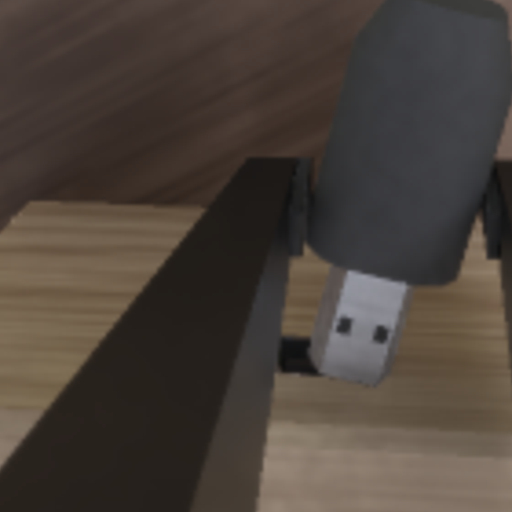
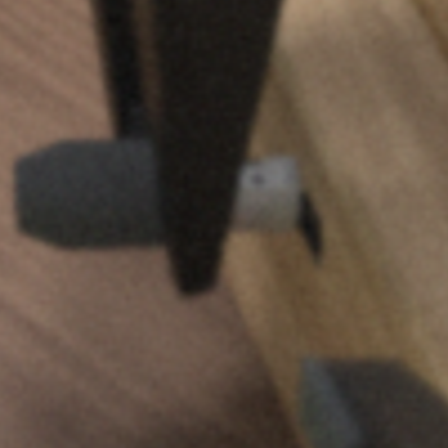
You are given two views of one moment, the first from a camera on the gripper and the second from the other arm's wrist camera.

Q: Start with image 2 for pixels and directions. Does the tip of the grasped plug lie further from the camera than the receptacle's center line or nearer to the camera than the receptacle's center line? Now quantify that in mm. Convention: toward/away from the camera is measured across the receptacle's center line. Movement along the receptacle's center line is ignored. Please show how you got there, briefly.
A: Image 2: leading end at (296, 192), receptacle at (310, 226)
Image 1: leading end at (349, 363), receptacle at (318, 356)
Let g be the gap along the axis, d the offset away from image 2's camera, and s the offset downward in image 2
s ≈ -4.9 mm
In image 2 it looks 0.9 mm out along the axis: 0.95 g + 0.3 d = 0.9
In image 1 it looks 3.0 mm across the axis (right is positive): 0.74 d - 0.68 s = 3.0
Solving: g = 1.1 mm, d = -0.4 mm
Answer: nearer, 0.4 mm

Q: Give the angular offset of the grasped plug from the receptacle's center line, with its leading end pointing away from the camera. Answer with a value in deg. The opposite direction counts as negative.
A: -8

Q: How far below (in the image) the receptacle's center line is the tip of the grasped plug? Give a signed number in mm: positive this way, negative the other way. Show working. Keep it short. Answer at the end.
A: Leading end at (296, 192), receptacle at (310, 226)
Gap along the axis ≈ 1.1 mm
Pushed straight in, it lands at (303, 190)
Its miss has a component of 36.7 px toward the top of the picture
Scale that way ≈ 7.49 px/mm
Offset = 36.7 / 7.49 = 4.9 mm
Answer: -4.9

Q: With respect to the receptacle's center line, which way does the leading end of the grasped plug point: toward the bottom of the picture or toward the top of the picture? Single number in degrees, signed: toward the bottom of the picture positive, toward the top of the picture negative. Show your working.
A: Leading end at (296, 192)
30 mm back along its center line: (70, 194)
If it were straight, that would be at (80, 239)
The difference has a component of 46.6 px toward the top of the picture
At about 7.54 px/mm, that's 46.6 / 7.54 = 6.2 mm
Its rear end leans asin(6.2 / 30) = 12° that way, so its leading end points toward the bottom of the picture
Answer: +12

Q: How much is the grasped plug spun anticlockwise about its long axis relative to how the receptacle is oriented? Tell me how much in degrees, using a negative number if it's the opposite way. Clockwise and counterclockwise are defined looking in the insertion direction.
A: +5

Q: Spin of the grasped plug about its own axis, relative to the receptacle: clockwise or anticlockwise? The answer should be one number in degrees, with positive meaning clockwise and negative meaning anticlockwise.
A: -5
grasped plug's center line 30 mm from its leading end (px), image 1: (431, 77)
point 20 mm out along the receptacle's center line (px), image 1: (316, 165)
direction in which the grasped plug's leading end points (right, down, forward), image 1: [-0.25, 0.90, 0.35]
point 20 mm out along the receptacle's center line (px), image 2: (167, 258)
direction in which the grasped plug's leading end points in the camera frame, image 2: [1.00, -0.01, -0.02]
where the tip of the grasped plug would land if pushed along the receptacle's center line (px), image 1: (349, 373)
